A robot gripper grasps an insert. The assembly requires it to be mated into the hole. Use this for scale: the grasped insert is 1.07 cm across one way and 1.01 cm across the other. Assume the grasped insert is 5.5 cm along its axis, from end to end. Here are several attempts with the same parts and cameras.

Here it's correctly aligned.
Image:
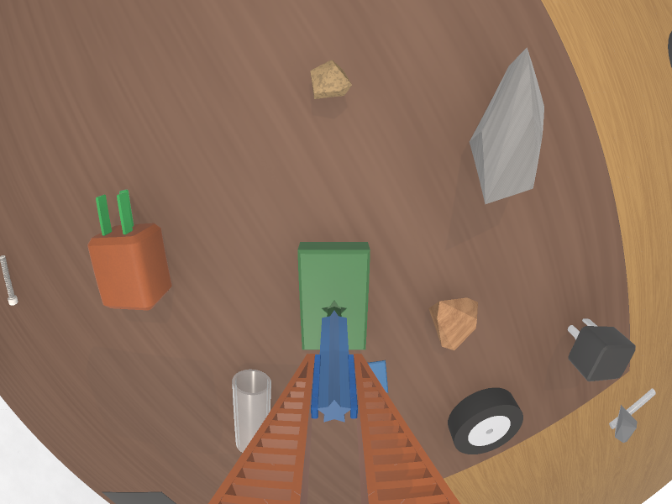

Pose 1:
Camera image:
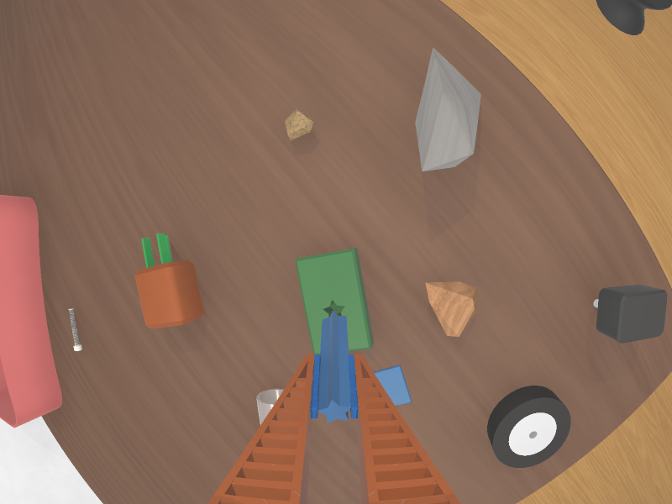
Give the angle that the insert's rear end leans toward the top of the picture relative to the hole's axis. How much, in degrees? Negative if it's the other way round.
-17
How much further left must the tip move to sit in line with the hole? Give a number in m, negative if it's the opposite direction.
0.0052
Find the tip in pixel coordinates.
(334, 321)
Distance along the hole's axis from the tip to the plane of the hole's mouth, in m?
0.0239 m

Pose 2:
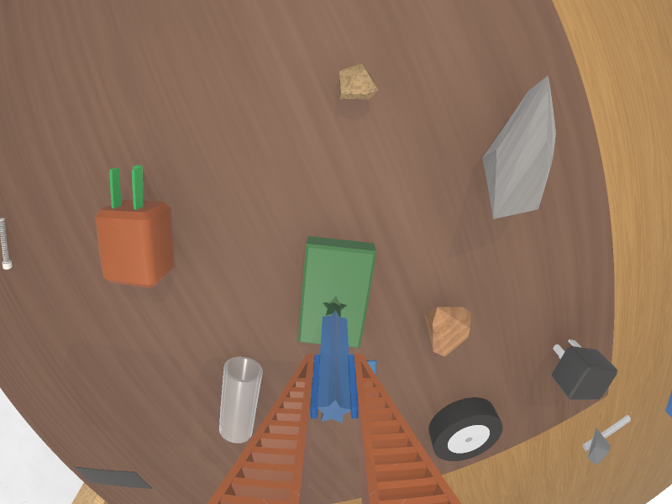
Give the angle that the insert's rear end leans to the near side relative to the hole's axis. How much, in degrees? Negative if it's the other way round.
0
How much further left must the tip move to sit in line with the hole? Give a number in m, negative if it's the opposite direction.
0.0000
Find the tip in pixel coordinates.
(334, 321)
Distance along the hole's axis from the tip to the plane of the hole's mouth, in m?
0.0121 m

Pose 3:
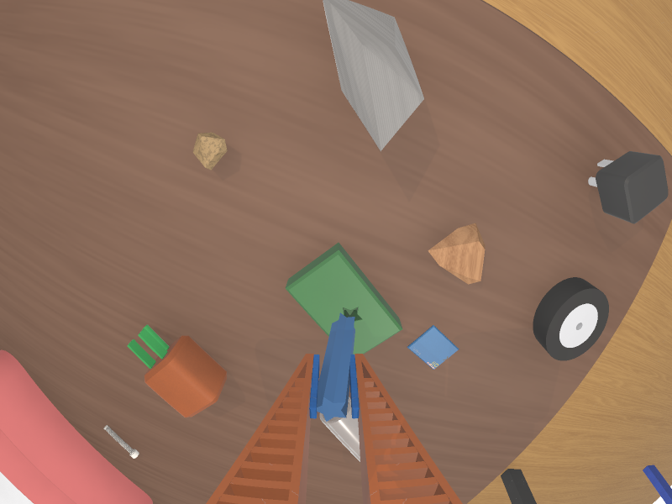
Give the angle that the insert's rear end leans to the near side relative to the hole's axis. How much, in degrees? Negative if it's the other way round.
2
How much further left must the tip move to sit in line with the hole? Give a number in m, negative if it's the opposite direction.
-0.0028
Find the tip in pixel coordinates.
(344, 323)
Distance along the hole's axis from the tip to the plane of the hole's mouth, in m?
0.0122 m
